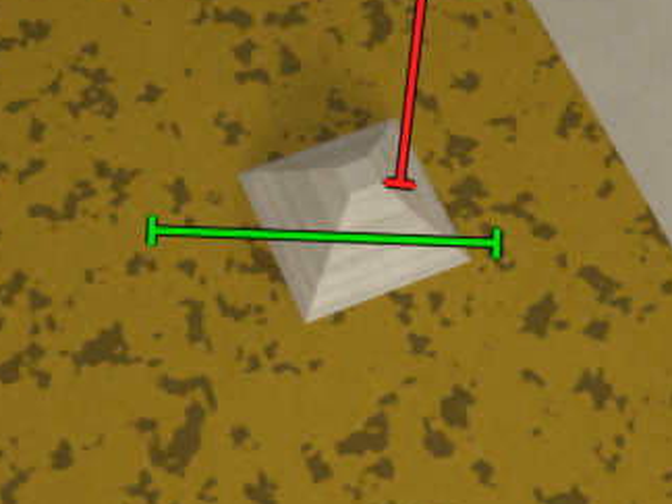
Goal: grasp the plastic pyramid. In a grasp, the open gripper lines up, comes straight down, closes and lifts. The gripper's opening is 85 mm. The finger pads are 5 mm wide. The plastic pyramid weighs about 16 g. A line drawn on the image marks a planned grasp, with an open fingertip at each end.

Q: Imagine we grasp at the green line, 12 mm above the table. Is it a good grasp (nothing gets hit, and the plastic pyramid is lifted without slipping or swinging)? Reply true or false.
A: false
